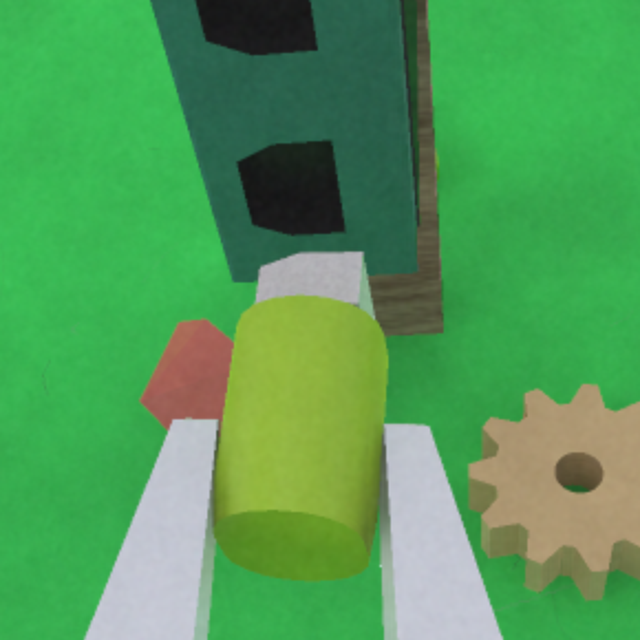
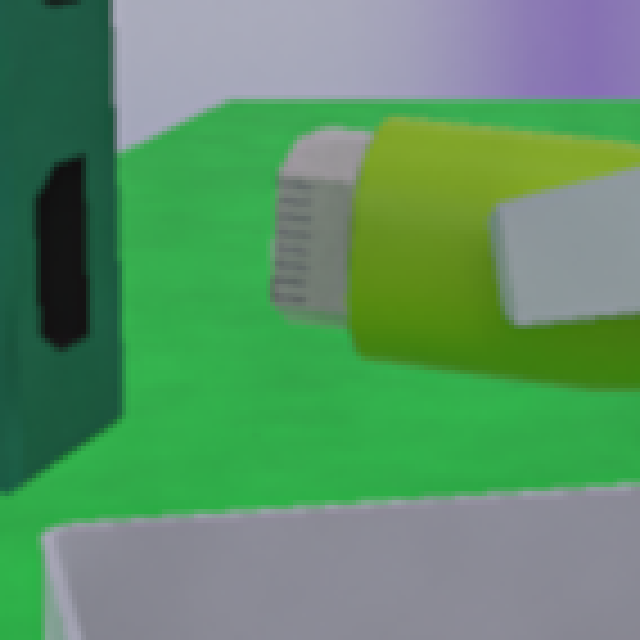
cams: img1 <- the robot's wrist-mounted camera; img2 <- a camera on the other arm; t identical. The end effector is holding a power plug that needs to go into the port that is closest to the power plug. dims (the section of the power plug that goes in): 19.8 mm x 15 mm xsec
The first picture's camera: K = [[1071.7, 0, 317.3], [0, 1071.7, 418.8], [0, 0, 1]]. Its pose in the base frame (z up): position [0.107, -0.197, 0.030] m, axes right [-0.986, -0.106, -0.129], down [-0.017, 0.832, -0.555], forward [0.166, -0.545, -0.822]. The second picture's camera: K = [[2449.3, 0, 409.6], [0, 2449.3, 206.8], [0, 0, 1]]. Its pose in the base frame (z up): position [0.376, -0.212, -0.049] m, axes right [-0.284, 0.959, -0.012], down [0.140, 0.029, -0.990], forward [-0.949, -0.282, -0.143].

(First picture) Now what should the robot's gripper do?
Swing the power plug's tail end 2.4° right and 5.5° to the near side, pivoting on its tip. Move the power plug 5.3 mm left and 3.7 mm to the far side. Then push it straight in.
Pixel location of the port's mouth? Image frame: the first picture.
[291, 191]
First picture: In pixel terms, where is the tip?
[319, 293]
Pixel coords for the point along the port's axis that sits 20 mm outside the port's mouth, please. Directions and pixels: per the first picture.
[284, 285]
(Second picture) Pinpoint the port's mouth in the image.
[62, 256]
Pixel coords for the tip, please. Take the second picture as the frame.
[296, 227]
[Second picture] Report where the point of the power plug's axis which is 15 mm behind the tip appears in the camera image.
[431, 244]
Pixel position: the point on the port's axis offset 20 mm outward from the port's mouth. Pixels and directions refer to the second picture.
[243, 260]
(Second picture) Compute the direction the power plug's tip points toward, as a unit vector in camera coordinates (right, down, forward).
[-0.96, -0.11, 0.26]
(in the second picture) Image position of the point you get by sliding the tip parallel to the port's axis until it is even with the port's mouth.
[81, 222]
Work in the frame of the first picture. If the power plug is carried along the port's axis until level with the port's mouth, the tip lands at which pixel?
[325, 176]
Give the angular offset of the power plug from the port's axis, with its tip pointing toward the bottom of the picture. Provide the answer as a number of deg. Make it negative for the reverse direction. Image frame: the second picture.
-5.5
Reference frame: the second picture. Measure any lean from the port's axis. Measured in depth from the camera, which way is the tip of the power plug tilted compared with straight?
Away from the camera
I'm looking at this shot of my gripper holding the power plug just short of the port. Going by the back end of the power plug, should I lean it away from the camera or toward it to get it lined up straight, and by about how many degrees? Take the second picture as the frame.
Away from the camera, 2.6°
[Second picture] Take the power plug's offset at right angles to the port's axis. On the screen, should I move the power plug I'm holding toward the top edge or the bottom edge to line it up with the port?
bottom
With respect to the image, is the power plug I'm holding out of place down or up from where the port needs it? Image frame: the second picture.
up
